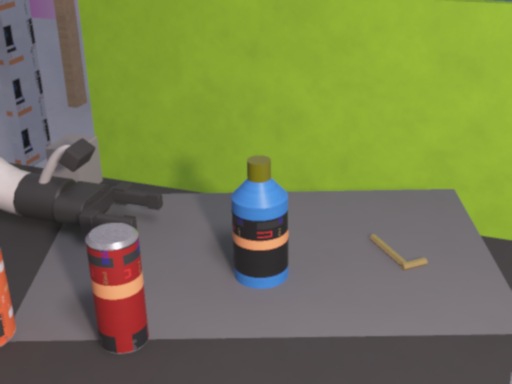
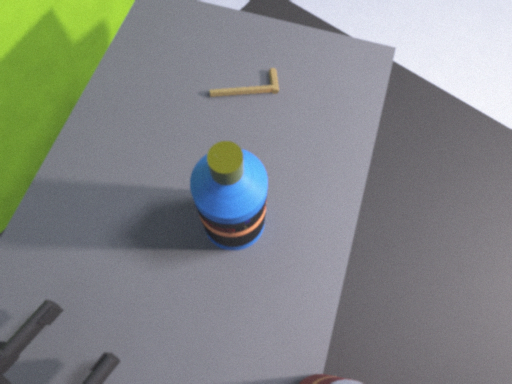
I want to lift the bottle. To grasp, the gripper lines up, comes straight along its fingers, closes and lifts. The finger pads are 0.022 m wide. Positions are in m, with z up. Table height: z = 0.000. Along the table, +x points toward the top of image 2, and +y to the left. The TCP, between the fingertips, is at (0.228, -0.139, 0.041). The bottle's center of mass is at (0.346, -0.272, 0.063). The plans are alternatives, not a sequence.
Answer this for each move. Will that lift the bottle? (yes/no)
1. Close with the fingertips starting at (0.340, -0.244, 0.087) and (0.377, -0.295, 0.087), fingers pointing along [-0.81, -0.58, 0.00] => no
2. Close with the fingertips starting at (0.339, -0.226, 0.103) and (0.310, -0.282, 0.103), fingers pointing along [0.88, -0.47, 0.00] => no
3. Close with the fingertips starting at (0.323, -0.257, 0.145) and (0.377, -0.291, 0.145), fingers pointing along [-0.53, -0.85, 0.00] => yes
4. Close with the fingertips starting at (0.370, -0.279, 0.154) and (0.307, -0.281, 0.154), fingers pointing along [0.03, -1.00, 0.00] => yes
